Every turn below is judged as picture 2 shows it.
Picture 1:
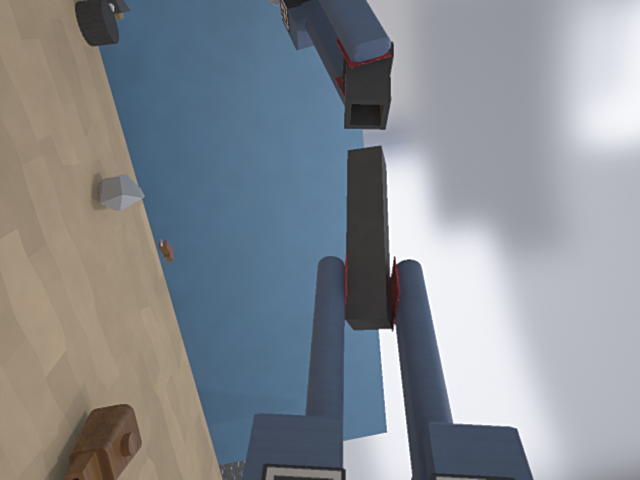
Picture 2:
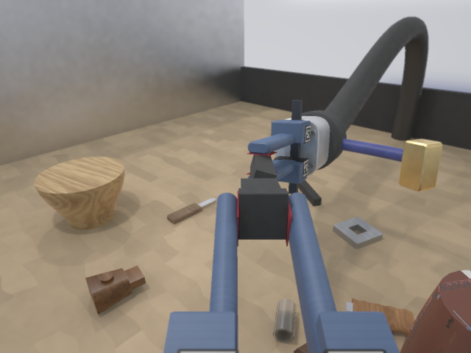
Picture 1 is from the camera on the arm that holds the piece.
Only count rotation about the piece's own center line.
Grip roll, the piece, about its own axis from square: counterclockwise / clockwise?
clockwise
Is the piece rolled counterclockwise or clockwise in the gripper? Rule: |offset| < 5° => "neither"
clockwise
